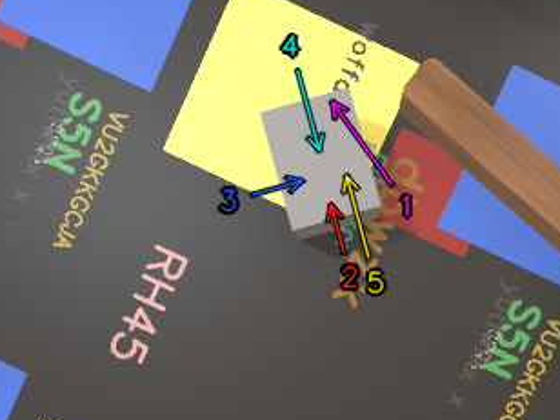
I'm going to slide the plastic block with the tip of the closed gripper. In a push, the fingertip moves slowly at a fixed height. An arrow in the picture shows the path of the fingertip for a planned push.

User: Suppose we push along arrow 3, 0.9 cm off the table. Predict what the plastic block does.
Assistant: It slides along with almost no turn.
